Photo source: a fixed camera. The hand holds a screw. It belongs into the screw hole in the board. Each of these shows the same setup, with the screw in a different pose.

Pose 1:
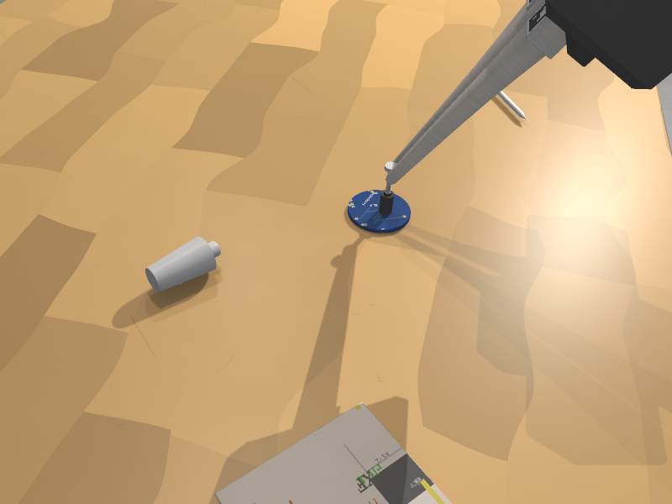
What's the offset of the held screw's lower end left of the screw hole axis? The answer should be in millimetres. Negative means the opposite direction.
0.0
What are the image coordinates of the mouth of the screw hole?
[387, 193]
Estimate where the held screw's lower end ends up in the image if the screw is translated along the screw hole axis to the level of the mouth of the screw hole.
[387, 193]

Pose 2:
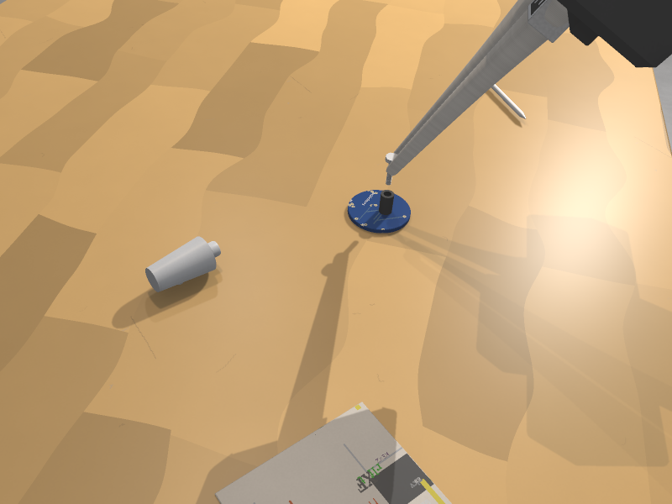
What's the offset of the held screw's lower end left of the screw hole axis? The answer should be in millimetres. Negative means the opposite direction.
0.4
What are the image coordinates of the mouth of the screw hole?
[387, 193]
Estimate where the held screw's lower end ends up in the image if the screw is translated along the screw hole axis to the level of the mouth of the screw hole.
[387, 192]

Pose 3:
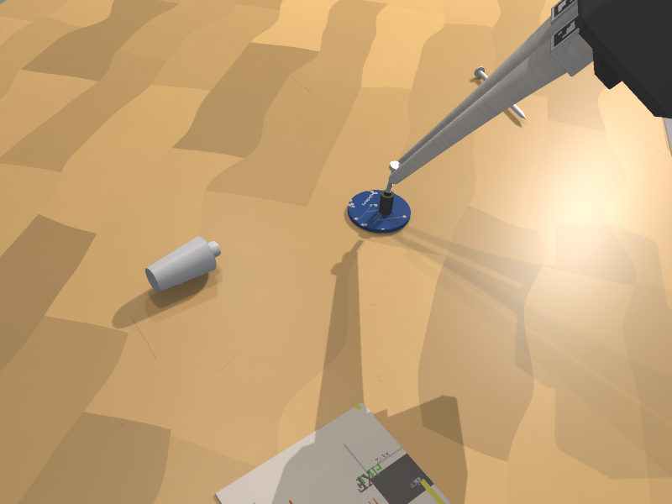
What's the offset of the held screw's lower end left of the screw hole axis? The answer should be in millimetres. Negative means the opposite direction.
0.1
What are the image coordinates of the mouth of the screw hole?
[387, 193]
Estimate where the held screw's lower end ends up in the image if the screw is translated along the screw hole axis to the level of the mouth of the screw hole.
[387, 196]

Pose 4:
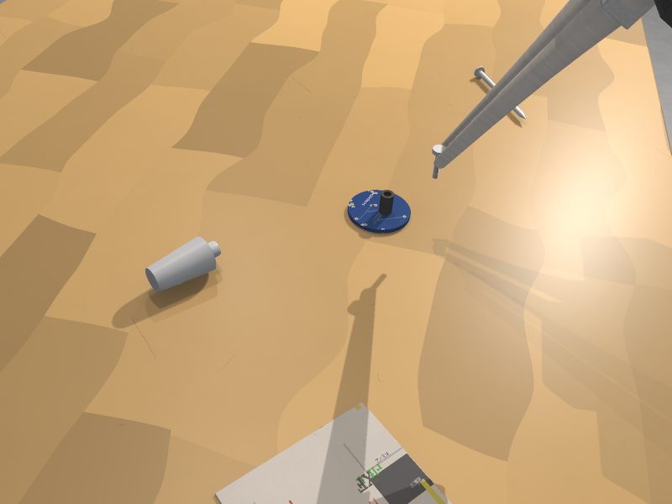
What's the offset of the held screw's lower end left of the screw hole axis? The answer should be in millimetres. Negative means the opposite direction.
-23.9
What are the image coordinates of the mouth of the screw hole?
[387, 193]
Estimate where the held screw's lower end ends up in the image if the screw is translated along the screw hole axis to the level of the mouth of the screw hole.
[429, 204]

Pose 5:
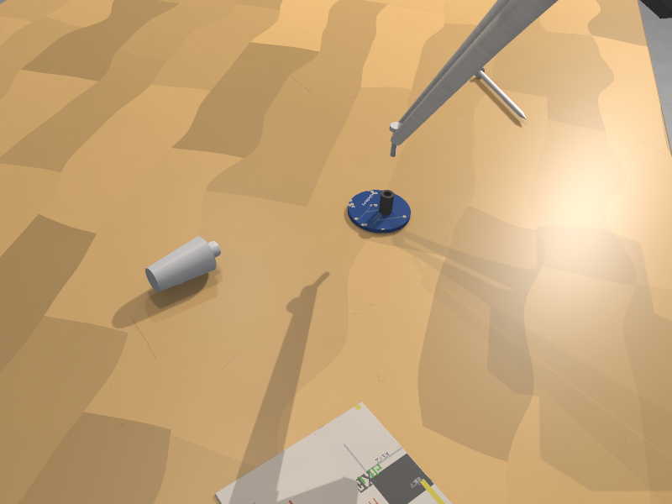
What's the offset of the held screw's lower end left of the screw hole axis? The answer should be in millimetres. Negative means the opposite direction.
0.0
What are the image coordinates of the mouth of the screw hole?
[387, 193]
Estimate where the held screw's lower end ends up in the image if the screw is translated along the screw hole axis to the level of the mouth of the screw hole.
[387, 193]
